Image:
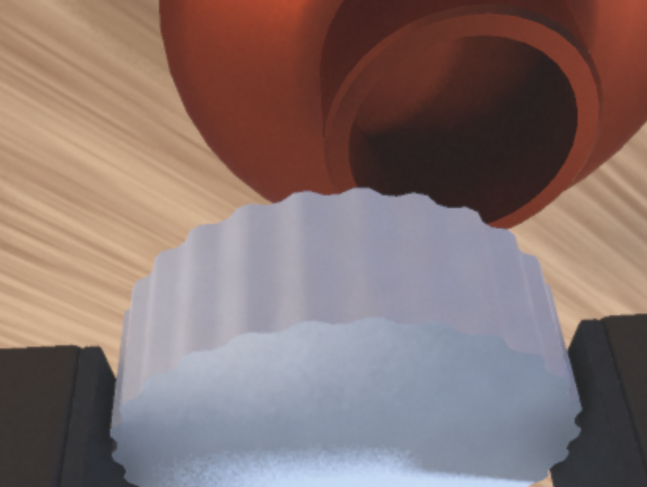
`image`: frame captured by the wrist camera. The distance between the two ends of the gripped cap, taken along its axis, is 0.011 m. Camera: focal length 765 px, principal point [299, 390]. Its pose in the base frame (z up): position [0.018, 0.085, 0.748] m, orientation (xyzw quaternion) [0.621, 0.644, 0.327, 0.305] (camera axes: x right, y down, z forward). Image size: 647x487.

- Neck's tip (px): [460, 144]
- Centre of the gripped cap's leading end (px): [336, 345]
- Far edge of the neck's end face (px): [466, 241]
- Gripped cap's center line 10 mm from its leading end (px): [343, 445]
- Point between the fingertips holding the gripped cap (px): [338, 382]
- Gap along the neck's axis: 30.0 mm
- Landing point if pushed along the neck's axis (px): [325, 140]

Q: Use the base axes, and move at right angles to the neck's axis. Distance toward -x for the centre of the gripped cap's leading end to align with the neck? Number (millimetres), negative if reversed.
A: -0.1

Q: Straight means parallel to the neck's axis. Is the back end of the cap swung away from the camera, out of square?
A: Yes

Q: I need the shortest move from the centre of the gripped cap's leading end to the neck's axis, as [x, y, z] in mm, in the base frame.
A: [0.1, 15.4, 0.0]

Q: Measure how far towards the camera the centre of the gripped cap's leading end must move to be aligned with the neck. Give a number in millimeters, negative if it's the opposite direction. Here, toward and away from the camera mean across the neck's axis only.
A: -4.0

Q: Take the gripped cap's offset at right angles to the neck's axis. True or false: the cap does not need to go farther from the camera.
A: False

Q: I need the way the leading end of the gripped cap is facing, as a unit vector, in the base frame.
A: [-0.09, -0.02, -1.00]

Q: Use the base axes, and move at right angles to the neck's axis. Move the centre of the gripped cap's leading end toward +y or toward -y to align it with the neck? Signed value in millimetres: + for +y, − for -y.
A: 15.4
